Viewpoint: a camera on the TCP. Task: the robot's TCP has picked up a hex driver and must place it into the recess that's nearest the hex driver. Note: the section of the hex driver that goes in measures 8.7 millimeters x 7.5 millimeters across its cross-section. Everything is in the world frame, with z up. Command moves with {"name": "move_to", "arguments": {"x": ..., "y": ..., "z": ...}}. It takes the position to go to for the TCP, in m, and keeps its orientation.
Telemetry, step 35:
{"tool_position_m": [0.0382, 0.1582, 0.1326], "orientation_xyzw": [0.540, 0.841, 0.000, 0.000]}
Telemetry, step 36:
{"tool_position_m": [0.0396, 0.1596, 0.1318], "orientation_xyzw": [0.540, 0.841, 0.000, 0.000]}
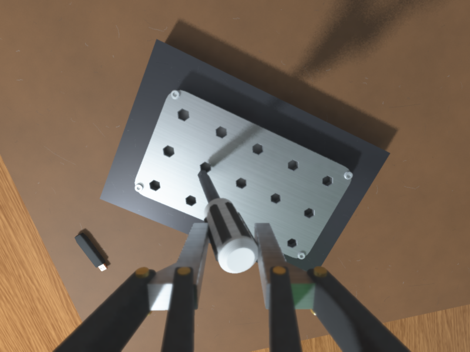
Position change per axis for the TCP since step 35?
[0.0014, 0.0014, -0.0008]
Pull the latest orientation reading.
[0.540, 0.841, 0.000, 0.000]
